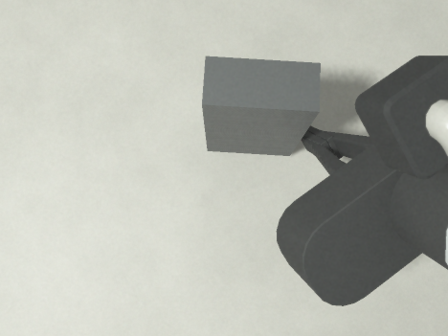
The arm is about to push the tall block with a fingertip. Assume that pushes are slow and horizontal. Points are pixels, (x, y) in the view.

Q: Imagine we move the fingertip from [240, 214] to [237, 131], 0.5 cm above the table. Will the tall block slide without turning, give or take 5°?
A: No
